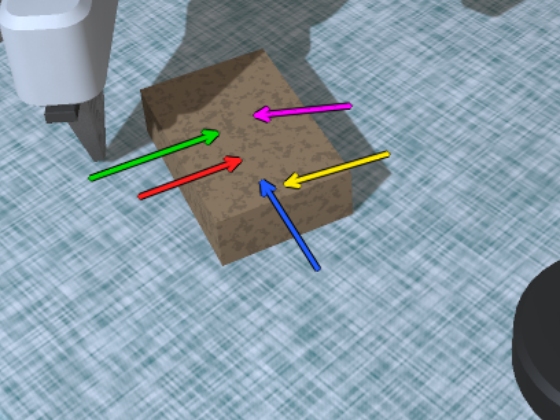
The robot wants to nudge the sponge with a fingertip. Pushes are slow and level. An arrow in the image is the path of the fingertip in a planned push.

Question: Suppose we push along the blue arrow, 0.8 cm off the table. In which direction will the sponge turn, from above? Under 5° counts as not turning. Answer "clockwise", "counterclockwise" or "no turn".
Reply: no turn
